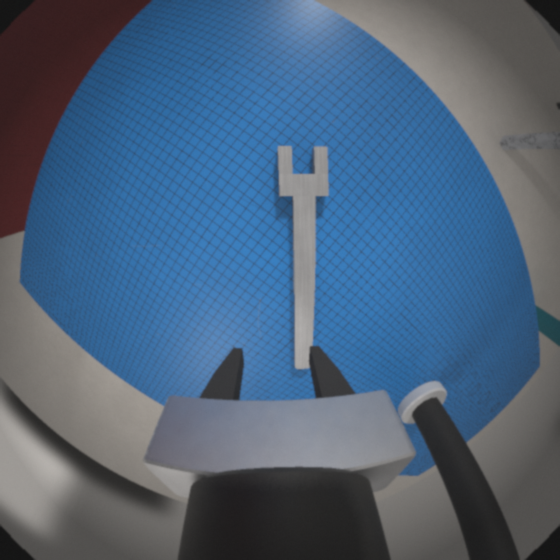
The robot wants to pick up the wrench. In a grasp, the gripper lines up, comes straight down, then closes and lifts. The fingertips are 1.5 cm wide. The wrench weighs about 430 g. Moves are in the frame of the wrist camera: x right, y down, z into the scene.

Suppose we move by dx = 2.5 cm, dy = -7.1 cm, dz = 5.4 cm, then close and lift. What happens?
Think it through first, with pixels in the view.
Open fingertips: (278, 261) and (328, 260)
Their height above the table: 0.6 cm
Way in: clear.
The fingers overlap it by 0.5 cm from their tips.
Width at the pads: 1.8 cm
Once gripped, the pads press on it head-on.
Weight: about 430 g
Center of mass: (304, 261), 0.1 cm horizontally from the middle of where it's gripped
The pads can hold that.
Answer: It's held firmly, and lifts cleanly.

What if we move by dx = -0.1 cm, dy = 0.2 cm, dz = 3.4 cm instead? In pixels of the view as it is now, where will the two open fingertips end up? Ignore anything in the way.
(248, 344) and (302, 343)

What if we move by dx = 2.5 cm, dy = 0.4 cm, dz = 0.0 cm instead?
(278, 361) and (342, 357)

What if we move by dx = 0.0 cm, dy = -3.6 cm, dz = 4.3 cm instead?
(250, 300) and (303, 299)

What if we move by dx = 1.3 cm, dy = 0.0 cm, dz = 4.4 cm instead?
(265, 340) and (317, 338)

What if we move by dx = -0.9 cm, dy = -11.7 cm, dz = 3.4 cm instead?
(239, 206) and (293, 205)

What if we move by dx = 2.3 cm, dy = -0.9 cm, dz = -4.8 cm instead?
(273, 369) and (362, 363)

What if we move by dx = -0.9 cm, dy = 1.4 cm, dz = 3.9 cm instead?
(240, 355) and (293, 355)

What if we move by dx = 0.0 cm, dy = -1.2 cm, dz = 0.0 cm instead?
(242, 338) and (309, 337)
